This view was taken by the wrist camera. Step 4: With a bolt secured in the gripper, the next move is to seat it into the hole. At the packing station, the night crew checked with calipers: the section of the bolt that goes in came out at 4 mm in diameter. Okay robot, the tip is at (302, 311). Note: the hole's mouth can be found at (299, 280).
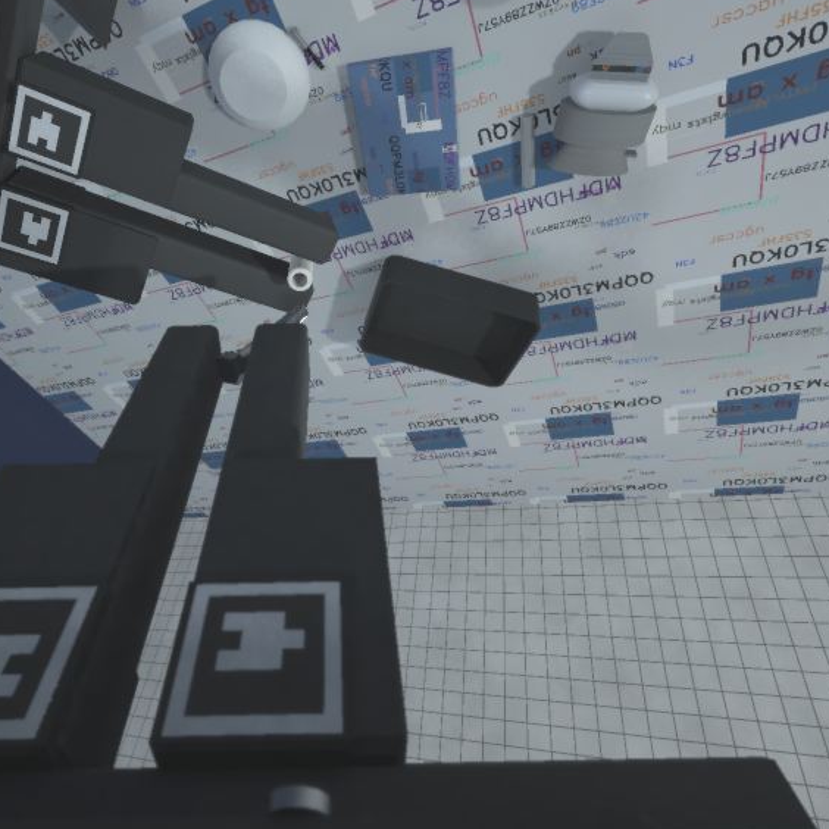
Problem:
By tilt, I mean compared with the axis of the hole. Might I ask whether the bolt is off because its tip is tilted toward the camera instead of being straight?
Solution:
Yes

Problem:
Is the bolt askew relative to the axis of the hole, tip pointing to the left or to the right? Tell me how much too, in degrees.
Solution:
right, 26.5 degrees

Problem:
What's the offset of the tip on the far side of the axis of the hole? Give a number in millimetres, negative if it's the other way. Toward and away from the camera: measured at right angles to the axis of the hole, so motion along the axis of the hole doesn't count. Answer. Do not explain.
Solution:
0.4

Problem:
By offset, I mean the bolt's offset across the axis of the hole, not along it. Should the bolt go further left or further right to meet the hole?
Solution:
left

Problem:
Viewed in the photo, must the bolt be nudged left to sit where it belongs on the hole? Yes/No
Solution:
Yes

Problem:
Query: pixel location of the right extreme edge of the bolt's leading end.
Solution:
(309, 314)

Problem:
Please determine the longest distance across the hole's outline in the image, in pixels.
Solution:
16 px

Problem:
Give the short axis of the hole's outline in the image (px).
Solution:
15 px

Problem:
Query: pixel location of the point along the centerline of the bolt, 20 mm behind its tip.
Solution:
(257, 347)

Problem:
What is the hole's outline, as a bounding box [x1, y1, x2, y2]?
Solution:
[291, 272, 307, 287]

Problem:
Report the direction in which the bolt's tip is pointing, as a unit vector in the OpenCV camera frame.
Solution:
[0.45, -0.47, 0.76]

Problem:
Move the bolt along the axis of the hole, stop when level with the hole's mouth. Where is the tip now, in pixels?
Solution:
(304, 282)

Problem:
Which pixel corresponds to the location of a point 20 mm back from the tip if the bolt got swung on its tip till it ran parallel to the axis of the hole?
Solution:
(298, 350)

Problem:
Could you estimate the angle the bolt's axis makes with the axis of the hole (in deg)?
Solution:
26.9 degrees
